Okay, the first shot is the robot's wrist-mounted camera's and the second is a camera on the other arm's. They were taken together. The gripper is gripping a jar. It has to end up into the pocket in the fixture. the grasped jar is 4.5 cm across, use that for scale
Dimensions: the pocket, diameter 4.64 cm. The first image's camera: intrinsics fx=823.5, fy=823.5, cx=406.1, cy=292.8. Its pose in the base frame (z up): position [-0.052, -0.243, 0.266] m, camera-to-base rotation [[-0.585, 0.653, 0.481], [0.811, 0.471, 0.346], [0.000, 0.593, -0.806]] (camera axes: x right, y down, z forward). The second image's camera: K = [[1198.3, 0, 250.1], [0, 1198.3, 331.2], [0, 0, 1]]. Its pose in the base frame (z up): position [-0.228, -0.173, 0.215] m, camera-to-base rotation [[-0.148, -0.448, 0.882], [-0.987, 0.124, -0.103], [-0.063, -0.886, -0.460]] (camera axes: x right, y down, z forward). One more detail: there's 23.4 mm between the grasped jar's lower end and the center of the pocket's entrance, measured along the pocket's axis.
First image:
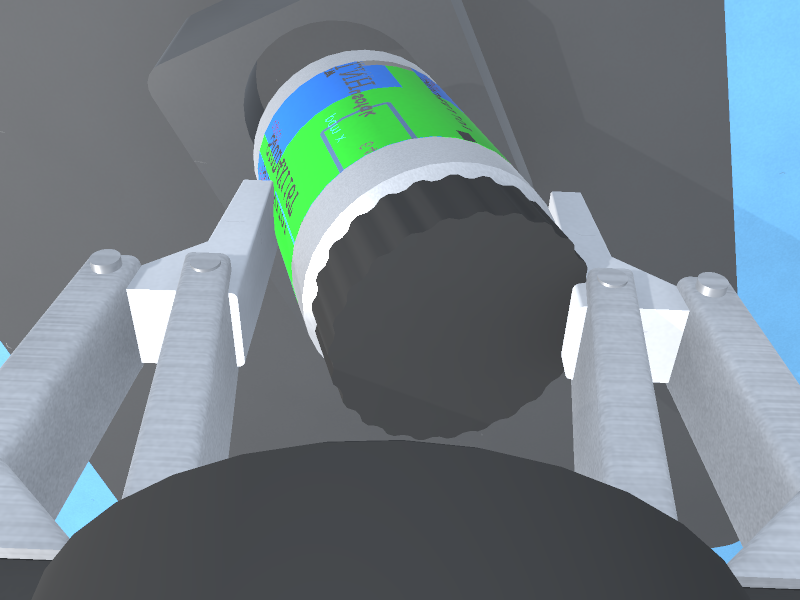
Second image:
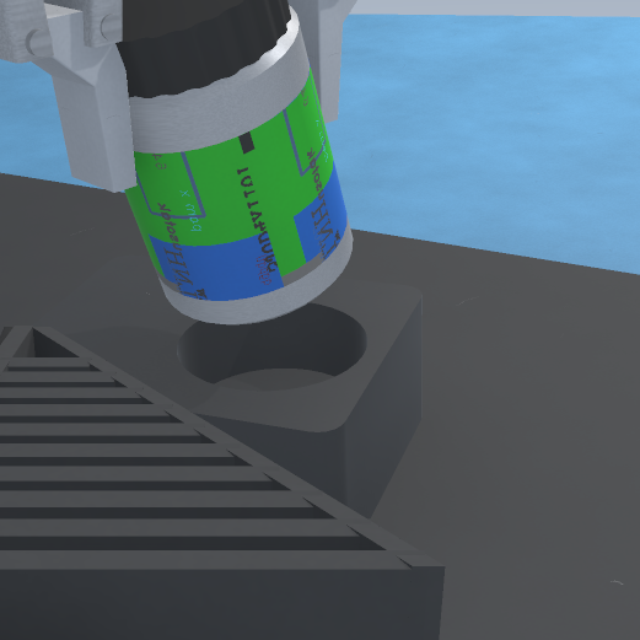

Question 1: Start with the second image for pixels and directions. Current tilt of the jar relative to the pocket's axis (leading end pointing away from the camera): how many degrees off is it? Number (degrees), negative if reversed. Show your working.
If it were straight, the jar would be seen about 66° from end-on
It's seen about 54° from end-on
Its back end leans 66 - 54 = 12° nearer to the camera, so its leading end points further from the camera
So: +12

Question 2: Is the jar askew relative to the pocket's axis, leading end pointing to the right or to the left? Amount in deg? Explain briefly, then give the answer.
Leading end at (258,264)
50 mm back along its center line: (198,75)
If it were straight, that would be at (244,48)
The difference has a component of 46.6 px to the left
At about 4.83 px/mm, that's 46.6 / 4.83 = 9.6 mm
Its back end leans asin(9.6 / 50) = 11° that way, so its leading end points to the right
So: 11° right

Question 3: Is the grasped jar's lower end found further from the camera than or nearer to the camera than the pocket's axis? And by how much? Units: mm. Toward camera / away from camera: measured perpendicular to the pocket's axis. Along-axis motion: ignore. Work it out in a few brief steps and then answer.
The second image: leading end at (258,264), pocket at (271,342)
The first image: leading end at (354,148), pocket at (338,115)
Let g be the gap along the axis, d the offset away from the second image's camera, and s the offset to the right in the second image
s ≈ -2.0 mm
In the second image it looks 18.1 mm out along the axis: 0.88 g + 0.47 d = 18.1
In the first image it looks 6.5 mm out along the axis: 0.42 g + 0.77 d - 0.48 s = 6.5
Solving: g = 23.6 mm, d = -5.7 mm
So: 5.7 mm nearer
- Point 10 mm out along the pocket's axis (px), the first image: (336,132)
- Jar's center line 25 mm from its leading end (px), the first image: (385,200)
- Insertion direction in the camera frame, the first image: [0.00, -0.59, 0.81]
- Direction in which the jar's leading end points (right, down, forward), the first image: [-0.29, -0.55, 0.79]
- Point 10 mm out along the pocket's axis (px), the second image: (269,305)
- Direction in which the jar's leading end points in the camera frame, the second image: [0.25, 0.73, 0.63]
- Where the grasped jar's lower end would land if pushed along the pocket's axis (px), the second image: (264,353)
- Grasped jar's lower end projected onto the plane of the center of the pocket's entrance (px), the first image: (359,105)

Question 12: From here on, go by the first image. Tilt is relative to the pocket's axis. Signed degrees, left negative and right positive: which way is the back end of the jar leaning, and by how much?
+16°
